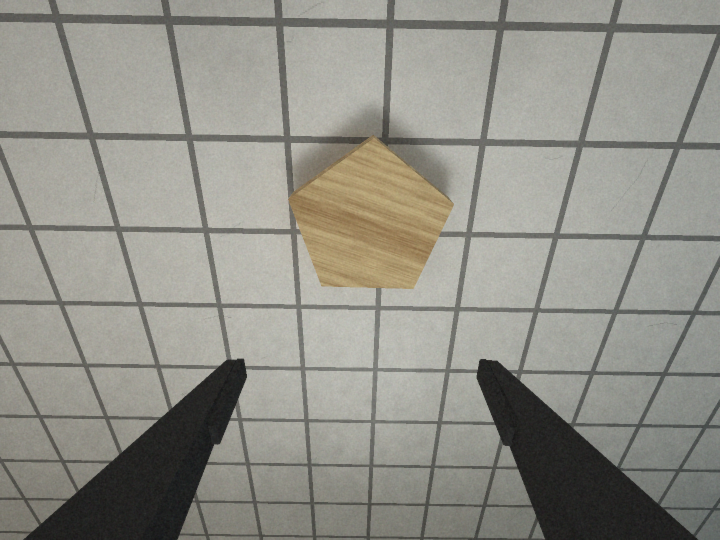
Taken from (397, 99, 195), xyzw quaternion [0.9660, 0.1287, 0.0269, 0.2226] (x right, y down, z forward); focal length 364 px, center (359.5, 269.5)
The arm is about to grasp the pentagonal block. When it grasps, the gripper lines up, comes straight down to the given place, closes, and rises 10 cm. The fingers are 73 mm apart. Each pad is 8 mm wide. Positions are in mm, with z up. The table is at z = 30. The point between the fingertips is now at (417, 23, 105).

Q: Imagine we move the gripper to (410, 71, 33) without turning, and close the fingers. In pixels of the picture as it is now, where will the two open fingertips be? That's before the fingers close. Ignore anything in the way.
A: (292, 169) and (459, 169)

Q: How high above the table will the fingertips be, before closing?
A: 3 mm

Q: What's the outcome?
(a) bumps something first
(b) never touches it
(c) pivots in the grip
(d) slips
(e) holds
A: d
